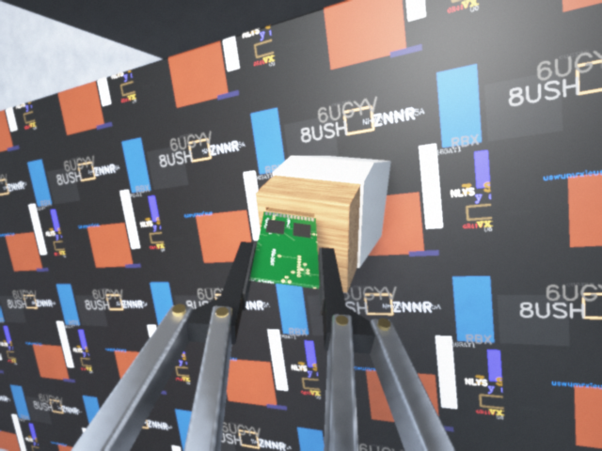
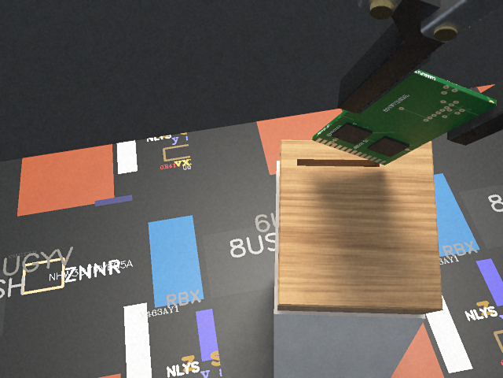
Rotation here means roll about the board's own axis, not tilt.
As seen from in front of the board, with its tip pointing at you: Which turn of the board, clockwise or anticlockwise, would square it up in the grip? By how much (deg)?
clockwise, 4 degrees
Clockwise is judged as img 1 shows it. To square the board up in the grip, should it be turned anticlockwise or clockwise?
anticlockwise
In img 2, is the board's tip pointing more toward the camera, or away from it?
away
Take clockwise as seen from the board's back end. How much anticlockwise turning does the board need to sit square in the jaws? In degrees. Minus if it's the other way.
+4
